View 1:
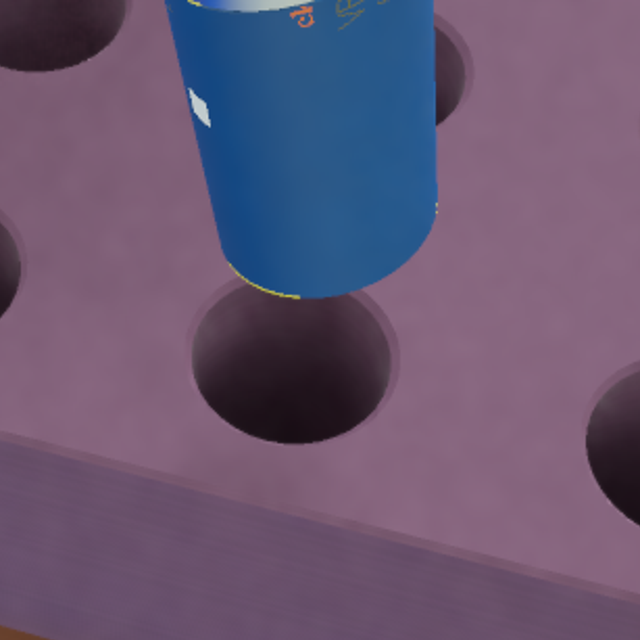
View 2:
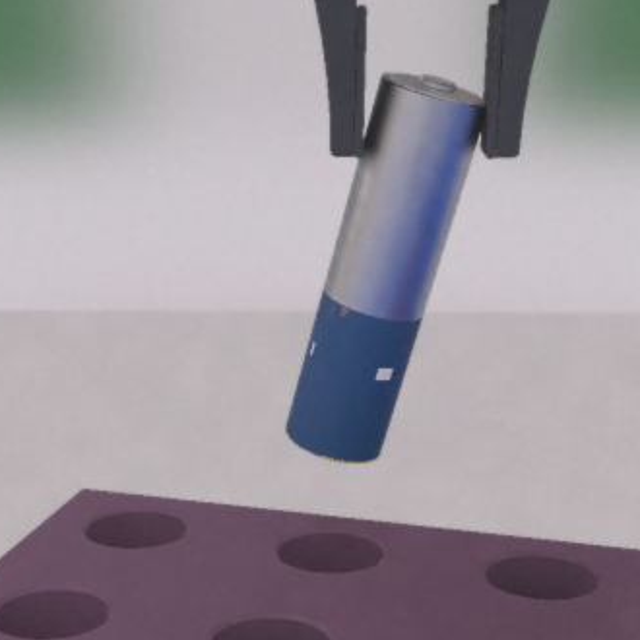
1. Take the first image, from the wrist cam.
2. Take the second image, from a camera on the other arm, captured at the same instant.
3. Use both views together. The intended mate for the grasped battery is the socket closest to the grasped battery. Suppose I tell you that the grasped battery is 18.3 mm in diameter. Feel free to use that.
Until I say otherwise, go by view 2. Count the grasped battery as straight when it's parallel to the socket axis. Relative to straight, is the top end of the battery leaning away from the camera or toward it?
It leans 4 degrees toward the camera.

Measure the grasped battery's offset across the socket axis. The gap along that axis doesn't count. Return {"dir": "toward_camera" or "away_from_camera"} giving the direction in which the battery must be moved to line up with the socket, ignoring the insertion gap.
{"dir": "toward_camera"}

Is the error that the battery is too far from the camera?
Yes

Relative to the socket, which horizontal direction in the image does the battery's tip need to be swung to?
Right
